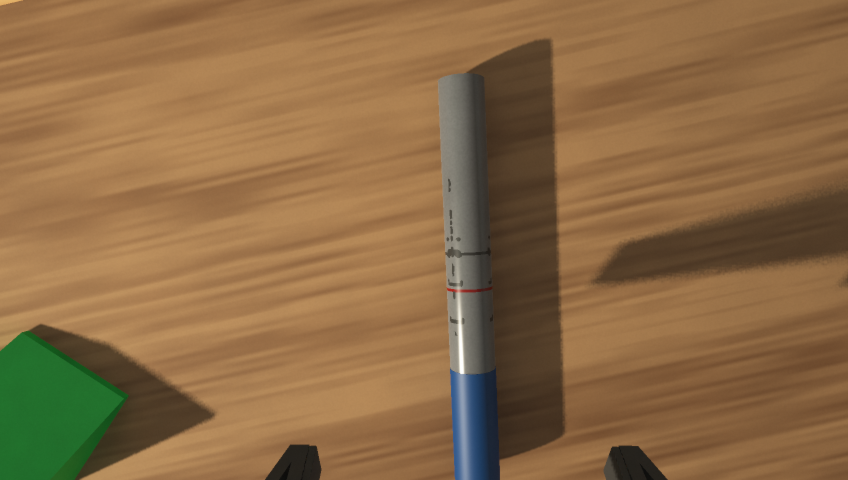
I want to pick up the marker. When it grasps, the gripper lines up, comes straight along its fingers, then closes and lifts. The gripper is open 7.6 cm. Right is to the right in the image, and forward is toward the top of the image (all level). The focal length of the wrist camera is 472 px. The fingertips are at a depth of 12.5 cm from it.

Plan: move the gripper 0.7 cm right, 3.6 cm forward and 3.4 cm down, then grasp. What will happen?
It slips out as the fingers close.
